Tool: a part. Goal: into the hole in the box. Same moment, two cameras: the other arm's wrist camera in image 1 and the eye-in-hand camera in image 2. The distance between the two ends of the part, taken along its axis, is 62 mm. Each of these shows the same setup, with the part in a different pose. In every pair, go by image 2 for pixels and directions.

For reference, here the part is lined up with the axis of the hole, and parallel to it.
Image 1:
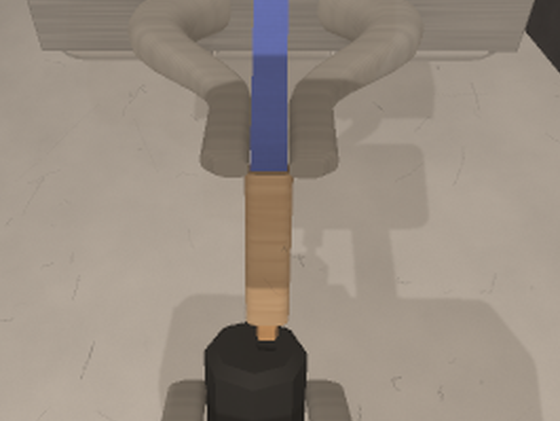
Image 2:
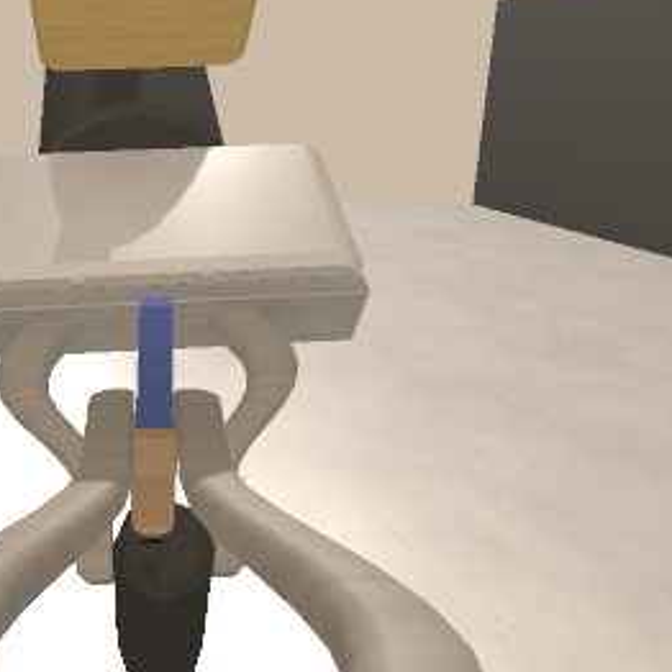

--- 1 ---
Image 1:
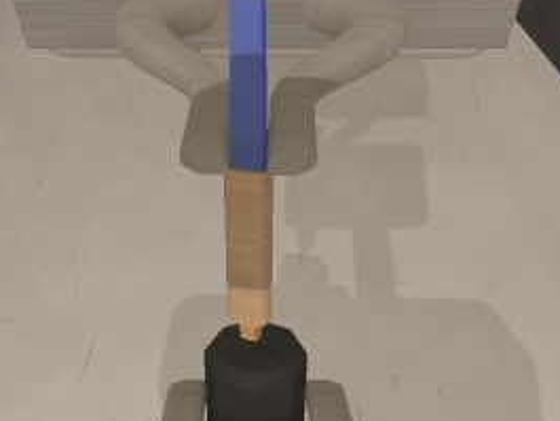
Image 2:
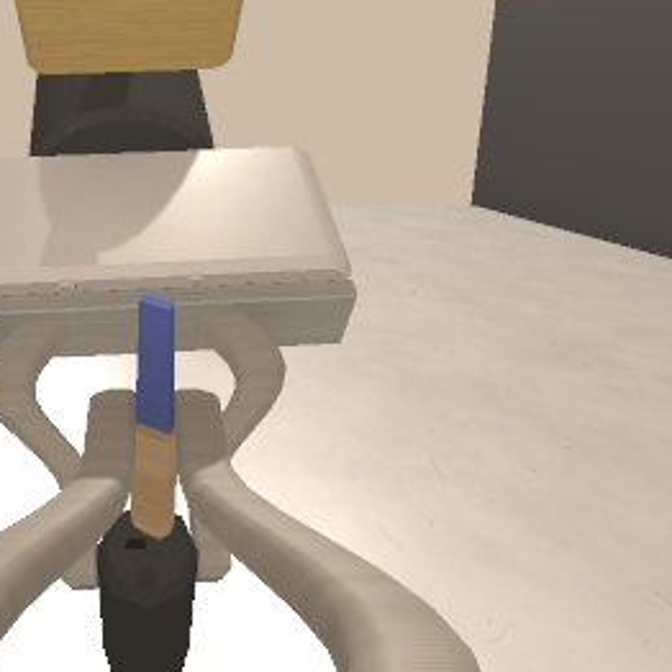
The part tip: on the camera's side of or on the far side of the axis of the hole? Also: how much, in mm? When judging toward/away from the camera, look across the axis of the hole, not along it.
1 mm to the far side

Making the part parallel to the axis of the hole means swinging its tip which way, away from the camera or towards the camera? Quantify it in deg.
0.0 degrees

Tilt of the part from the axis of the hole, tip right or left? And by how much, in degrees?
0.0 degrees

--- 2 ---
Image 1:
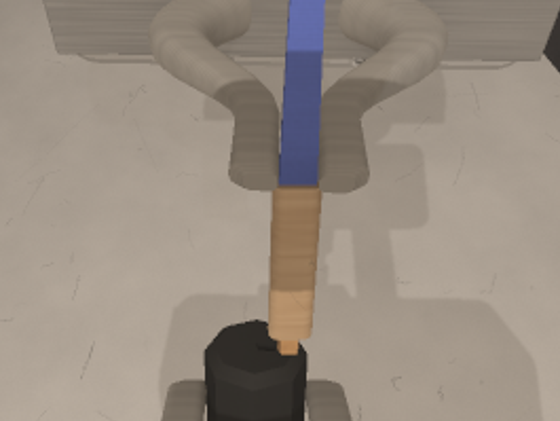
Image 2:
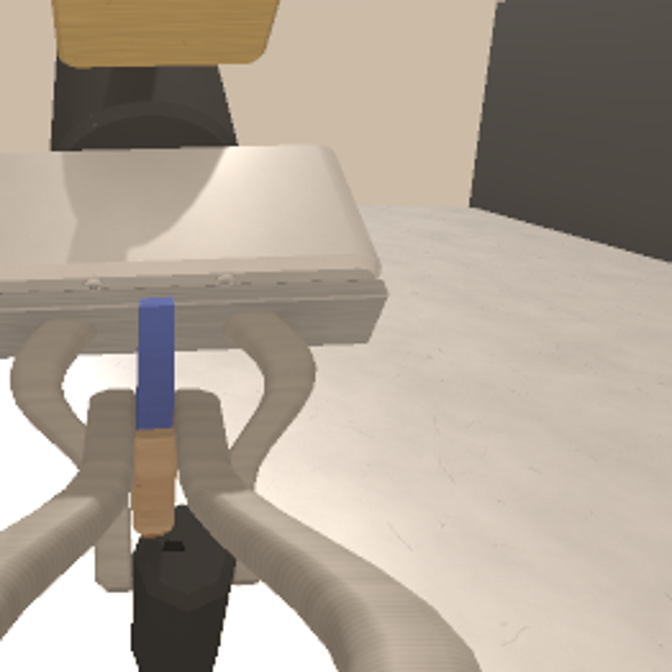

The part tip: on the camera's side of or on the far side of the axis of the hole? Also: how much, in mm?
2 mm to the far side

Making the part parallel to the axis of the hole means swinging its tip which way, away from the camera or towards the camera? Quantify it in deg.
0.1 degrees away

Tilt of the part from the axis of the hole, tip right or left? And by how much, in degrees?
0.9 degrees right
